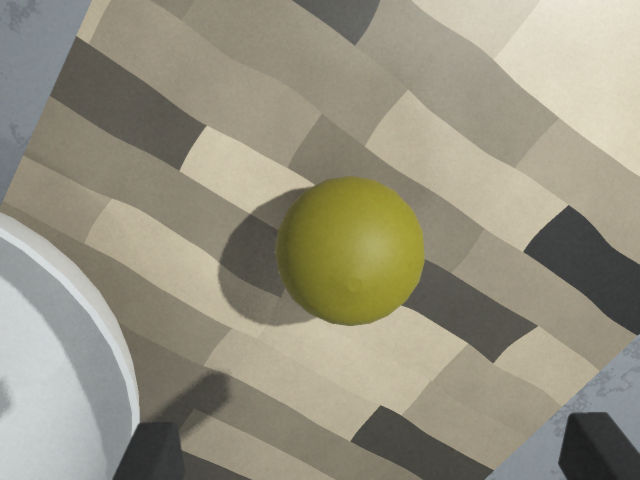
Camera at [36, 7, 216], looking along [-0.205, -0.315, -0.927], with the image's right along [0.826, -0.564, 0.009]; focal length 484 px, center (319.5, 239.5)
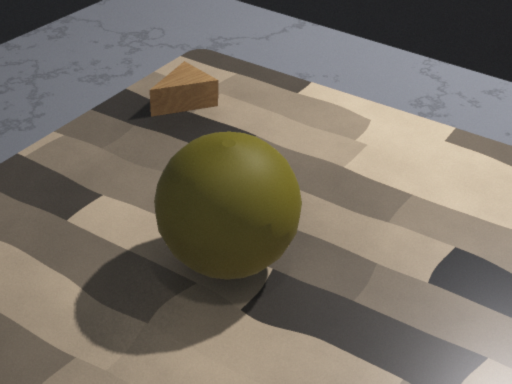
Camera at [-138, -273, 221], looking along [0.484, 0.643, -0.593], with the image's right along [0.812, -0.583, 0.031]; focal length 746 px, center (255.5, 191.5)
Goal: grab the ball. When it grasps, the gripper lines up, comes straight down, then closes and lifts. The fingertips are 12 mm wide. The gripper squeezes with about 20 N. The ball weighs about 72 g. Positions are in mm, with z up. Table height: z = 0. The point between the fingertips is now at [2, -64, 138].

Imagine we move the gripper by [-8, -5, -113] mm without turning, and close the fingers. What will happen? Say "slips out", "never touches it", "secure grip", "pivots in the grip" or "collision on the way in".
secure grip

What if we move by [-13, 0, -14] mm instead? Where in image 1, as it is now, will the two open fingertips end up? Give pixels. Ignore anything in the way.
[156, 428] and [485, 421]

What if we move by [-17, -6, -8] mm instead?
[151, 468] and [487, 461]

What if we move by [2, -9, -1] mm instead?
[218, 468] and [584, 459]

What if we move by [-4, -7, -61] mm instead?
[231, 322] and [470, 317]
